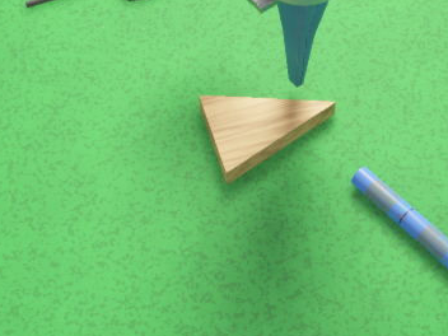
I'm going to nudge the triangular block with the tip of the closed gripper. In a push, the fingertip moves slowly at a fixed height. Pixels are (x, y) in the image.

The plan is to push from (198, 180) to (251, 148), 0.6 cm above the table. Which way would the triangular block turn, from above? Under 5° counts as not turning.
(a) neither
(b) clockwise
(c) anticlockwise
c
